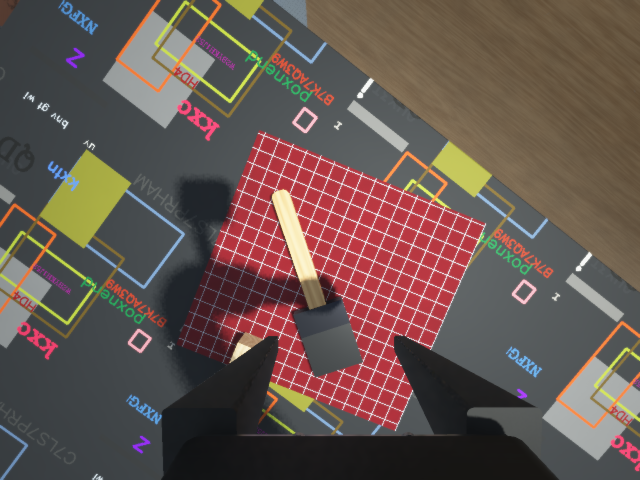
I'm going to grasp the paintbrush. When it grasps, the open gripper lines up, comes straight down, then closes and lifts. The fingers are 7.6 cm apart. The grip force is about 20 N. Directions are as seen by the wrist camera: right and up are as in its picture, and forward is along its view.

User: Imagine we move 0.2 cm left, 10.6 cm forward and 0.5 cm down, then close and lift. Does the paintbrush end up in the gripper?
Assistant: Yes.

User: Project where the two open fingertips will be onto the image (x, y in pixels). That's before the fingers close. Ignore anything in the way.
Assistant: (292, 308) and (363, 308)

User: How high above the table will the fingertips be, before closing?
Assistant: 0.7 cm
